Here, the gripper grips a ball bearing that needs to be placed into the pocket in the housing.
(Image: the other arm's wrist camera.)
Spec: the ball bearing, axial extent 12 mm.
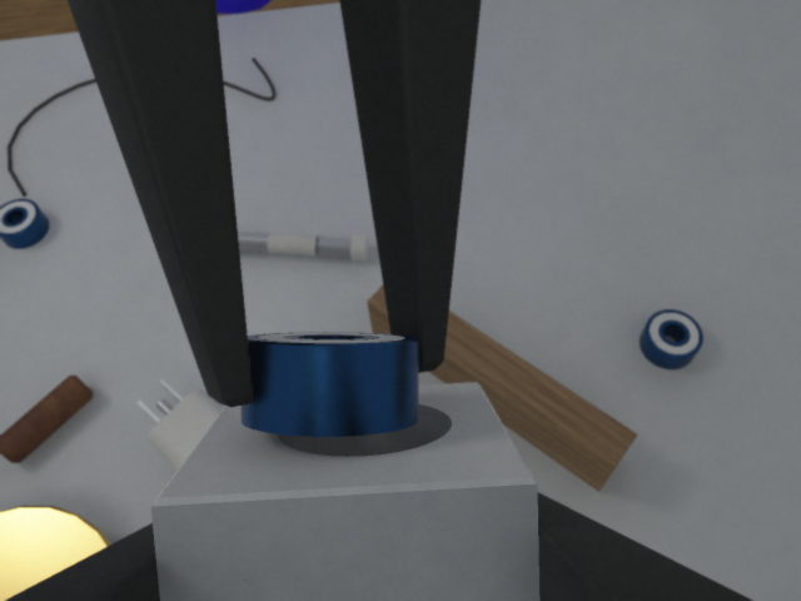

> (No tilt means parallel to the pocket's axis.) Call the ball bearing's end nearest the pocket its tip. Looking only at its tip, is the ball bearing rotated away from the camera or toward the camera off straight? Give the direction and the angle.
Toward the camera, 6.8°
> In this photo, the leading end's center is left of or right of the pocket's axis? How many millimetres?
left, 5.1 mm
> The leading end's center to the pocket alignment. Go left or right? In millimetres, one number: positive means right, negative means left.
5.1
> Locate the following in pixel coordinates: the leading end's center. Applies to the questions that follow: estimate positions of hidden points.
(330, 418)
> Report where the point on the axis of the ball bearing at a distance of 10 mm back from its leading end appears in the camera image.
(331, 350)
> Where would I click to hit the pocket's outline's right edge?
(450, 419)
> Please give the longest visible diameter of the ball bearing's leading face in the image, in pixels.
177 px
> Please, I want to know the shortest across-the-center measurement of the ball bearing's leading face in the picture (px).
32 px
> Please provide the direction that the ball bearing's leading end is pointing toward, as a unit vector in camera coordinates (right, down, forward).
[-0.01, 1.00, 0.01]
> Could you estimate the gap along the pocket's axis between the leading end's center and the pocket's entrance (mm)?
2.2 mm
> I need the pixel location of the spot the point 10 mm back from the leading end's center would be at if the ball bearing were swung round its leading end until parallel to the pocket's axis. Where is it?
(326, 352)
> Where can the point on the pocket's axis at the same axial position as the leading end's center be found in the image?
(364, 411)
